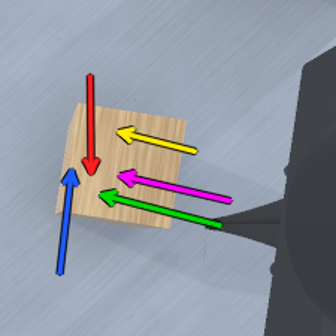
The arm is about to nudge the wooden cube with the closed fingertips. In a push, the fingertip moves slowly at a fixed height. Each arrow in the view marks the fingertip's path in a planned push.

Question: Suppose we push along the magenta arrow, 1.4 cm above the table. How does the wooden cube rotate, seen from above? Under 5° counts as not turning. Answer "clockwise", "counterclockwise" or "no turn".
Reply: no turn
